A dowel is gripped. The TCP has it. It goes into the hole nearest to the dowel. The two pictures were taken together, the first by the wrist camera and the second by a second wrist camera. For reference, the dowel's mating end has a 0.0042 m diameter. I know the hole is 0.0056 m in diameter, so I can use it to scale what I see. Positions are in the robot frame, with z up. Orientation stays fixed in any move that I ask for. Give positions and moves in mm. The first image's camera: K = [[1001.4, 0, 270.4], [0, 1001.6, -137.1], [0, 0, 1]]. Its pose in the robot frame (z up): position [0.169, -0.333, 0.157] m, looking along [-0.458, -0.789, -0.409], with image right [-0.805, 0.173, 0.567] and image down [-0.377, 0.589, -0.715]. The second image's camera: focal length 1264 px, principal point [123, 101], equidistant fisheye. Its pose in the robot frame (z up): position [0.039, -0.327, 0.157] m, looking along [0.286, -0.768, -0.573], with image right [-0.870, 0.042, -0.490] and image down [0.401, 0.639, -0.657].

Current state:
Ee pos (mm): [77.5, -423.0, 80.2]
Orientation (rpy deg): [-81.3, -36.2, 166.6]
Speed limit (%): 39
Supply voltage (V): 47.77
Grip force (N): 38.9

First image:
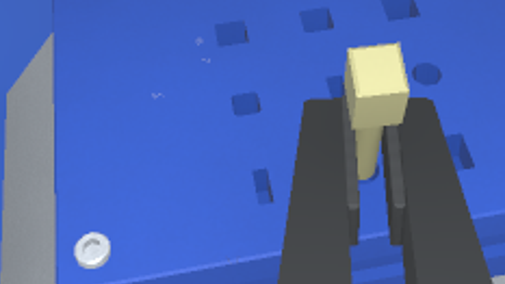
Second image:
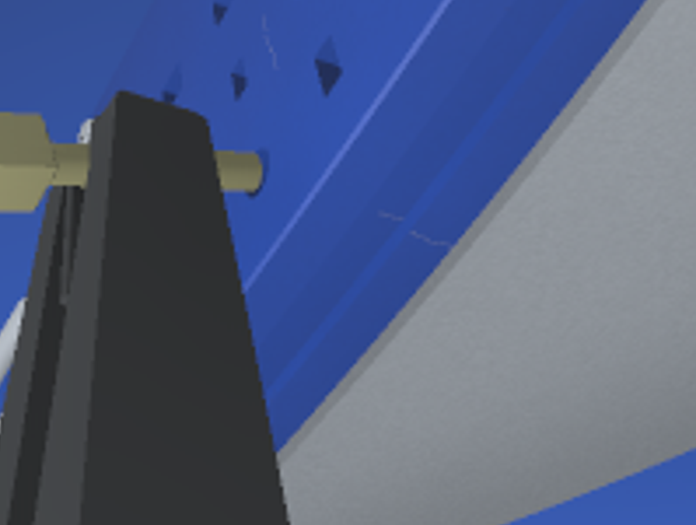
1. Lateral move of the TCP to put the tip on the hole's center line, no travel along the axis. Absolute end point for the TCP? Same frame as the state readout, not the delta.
[77.5, -423.1, 80.2]
